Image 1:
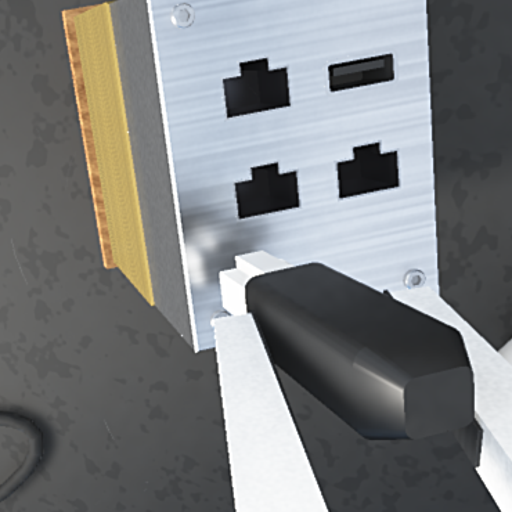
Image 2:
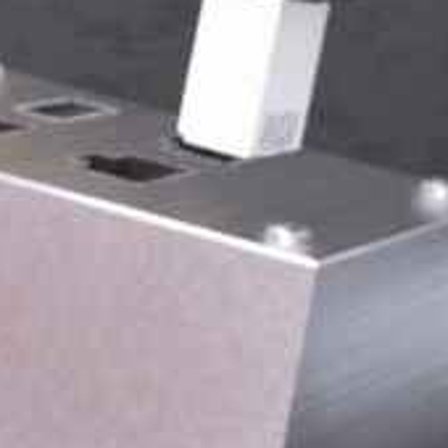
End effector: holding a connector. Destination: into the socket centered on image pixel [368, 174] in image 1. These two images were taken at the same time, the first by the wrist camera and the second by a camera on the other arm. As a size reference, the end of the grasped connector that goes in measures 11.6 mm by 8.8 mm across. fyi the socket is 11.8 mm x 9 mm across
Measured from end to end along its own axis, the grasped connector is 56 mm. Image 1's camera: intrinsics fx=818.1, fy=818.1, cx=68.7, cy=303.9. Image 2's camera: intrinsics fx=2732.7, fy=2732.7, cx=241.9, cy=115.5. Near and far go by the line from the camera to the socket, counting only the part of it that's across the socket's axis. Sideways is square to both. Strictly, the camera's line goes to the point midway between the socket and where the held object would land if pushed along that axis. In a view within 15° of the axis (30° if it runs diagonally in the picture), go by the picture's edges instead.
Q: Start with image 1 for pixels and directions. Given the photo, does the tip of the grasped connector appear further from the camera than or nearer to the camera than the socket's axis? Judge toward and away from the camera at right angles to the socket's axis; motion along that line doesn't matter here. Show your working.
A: Image 1: tip at (251, 282), socket at (368, 174)
Image 2: tip at (241, 145), socket at (220, 150)
Let g be the gap along the axis, d the offset away from image 1's camera, and s the offset downward in image 1
s ≈ 25.9 mm
In image 1 it looks -13.4 mm out along the axis: 0.48 g + 0.87 d - 0.15 s = -13.4
In image 2 it looks 0.8 mm out along the axis: 0.98 g + 0.1 d - 0.15 s = 0.8
Solving: g = 6.2 mm, d = -14.4 mm
=> nearer

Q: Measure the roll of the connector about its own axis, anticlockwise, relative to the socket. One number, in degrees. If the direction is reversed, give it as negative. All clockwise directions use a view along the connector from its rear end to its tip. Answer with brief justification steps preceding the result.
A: Across its tip, its midline runs from (249, 258) to (254, 305)
Matched to the socket, that would run from (249, 258) to (254, 305)
So it's rolled about 0°
=> 0

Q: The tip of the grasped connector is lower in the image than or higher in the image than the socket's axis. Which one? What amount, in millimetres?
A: lower, 25.9 mm

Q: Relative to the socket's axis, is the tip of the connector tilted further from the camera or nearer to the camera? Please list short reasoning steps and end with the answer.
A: Tip at (251, 282)
50 mm back along its center line: (408, 383)
If it were straight, that would be at (394, 382)
The difference has a component of 13.0 px further from the camera
At about 7.2 px/mm, that's 13.0 / 7.2 = 1.8 mm
Its rear end leans asin(1.8 / 50) = 2° that way, so its tip points nearer to the camera
=> nearer
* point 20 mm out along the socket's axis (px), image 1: (427, 189)
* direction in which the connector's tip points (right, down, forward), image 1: [-0.17, -0.27, 0.95]
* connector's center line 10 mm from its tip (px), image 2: (263, 41)
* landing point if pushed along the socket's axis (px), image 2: (229, 212)
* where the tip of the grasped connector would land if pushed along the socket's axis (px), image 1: (239, 274)

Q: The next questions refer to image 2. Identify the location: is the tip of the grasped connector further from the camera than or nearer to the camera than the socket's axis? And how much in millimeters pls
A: nearer, 29.7 mm

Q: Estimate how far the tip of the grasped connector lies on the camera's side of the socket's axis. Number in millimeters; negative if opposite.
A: 29.7
